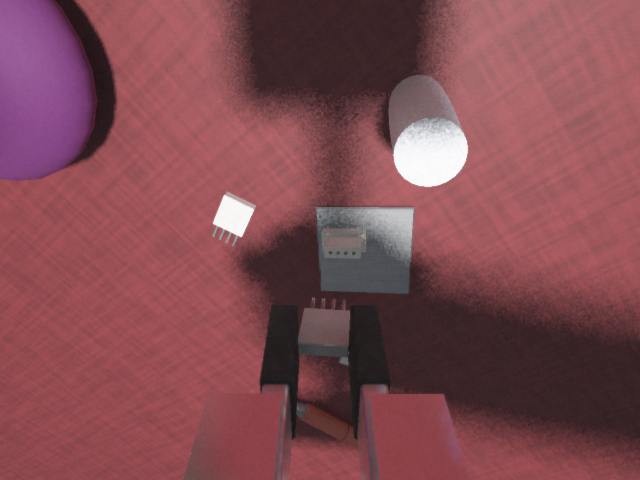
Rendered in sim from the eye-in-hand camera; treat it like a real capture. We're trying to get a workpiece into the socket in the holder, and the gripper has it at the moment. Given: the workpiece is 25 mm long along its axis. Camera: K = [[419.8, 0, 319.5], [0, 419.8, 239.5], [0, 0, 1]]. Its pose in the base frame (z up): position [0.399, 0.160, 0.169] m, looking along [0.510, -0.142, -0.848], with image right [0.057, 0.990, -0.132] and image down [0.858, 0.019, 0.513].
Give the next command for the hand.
Swing the workpiece's rear end 3.7° farther from the camera, pivoting on its tip. Roll it 3.2° counterclockwise, as seen from its rear end. Move the workpiece 2.0 mm right and 7.9 mm farther from the camera. Then push it straight in.

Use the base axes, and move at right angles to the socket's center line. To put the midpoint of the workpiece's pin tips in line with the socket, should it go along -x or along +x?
+x

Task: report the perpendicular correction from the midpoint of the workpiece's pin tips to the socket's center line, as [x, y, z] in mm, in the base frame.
[8.1, 0.6, 0.0]

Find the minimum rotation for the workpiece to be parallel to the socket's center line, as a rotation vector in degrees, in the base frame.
[2, 3, 0]
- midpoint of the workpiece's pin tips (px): (328, 300)
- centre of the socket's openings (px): (342, 253)
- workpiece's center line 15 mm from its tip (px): (325, 328)
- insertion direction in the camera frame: [0.13, -0.51, 0.85]
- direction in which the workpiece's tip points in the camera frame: [0.09, -0.46, 0.88]
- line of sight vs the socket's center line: 33.1°
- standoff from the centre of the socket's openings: 42.7 mm
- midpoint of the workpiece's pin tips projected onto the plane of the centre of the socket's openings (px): (340, 237)
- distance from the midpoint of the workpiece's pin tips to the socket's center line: 8.1 mm
